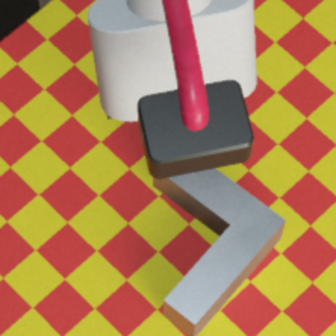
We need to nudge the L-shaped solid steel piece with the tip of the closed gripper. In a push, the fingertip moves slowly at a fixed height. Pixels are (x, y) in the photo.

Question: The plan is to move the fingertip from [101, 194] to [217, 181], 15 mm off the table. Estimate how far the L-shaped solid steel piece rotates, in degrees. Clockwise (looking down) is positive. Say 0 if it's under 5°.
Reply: 33
